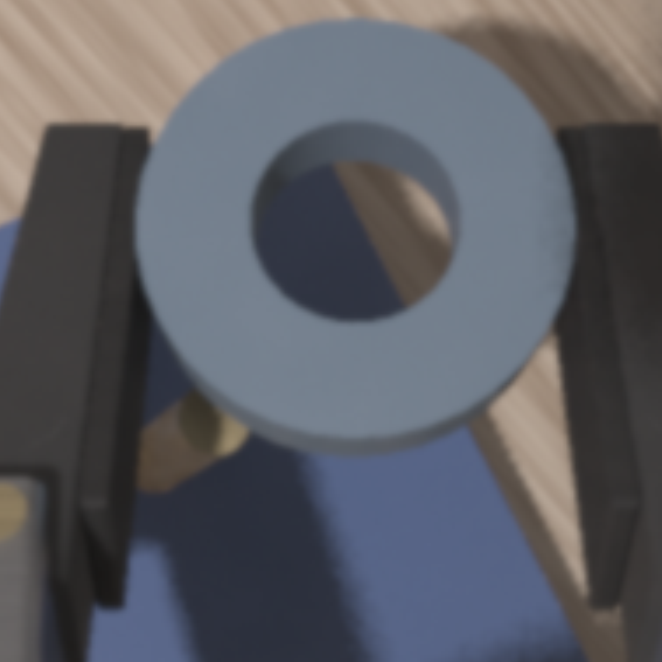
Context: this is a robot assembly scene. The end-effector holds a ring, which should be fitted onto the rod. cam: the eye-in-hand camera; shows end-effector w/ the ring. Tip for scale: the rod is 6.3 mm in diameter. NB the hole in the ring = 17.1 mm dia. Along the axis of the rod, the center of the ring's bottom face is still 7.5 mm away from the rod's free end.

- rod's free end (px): (214, 418)
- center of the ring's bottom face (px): (353, 253)
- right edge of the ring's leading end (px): (557, 253)
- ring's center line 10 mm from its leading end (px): (355, 220)
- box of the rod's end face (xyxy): [178, 382, 249, 454]
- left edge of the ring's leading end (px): (149, 254)
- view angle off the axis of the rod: 15 degrees
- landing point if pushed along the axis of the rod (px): (329, 274)
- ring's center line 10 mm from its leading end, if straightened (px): (389, 223)
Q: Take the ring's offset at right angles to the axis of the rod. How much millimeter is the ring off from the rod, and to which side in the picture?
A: 10.4 mm to the right
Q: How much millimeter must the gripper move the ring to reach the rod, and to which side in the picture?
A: 10.4 mm to the left
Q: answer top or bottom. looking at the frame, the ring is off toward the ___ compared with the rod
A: top
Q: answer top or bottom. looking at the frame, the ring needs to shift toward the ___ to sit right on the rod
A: bottom
